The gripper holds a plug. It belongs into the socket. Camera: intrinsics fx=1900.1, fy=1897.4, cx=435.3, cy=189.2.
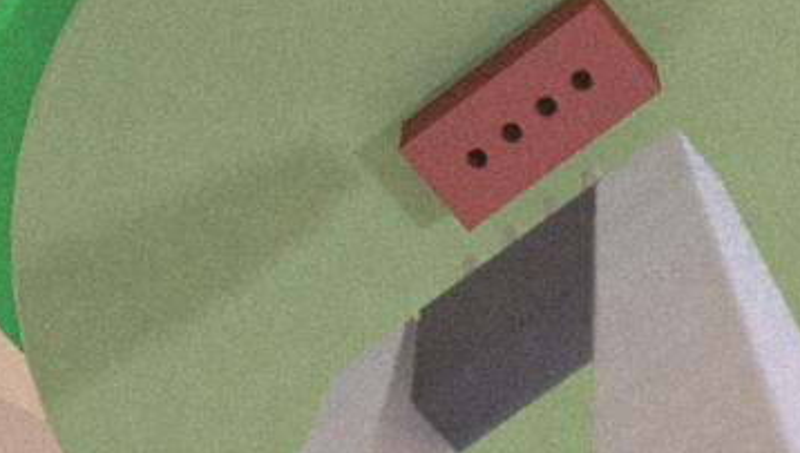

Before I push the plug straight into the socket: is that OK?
Yes. It's lined up and straight, so slide it straight in.
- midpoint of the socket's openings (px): (529, 120)
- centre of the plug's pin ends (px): (530, 220)
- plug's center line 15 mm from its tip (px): (533, 311)
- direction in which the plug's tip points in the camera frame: [0.04, -0.36, 0.93]
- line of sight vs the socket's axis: 19°
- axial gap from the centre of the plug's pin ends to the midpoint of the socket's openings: 21.6 mm
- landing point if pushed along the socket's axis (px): (527, 119)
